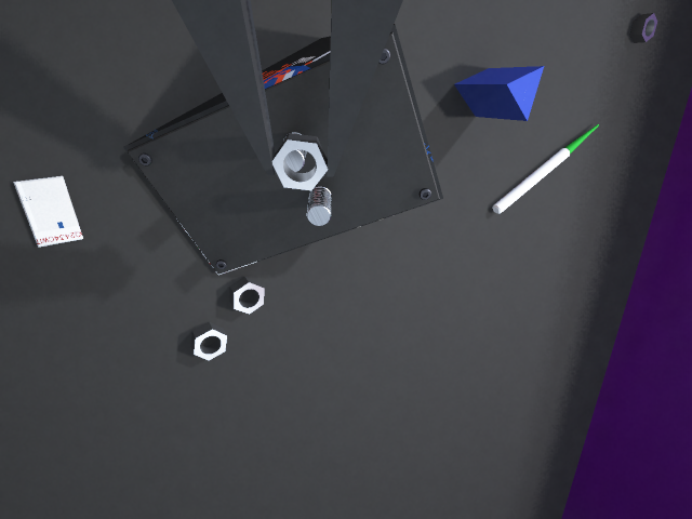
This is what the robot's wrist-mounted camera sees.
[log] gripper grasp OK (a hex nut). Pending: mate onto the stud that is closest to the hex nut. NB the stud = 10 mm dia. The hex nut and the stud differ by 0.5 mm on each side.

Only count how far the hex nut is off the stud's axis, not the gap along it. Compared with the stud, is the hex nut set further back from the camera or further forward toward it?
Further forward
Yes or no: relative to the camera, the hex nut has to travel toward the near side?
No
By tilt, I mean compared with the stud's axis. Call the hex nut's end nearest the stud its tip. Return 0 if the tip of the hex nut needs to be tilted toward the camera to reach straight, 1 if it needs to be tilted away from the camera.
0
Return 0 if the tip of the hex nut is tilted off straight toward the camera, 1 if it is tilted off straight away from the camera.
1
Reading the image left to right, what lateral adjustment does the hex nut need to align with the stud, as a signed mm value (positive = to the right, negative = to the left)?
-3.3 mm
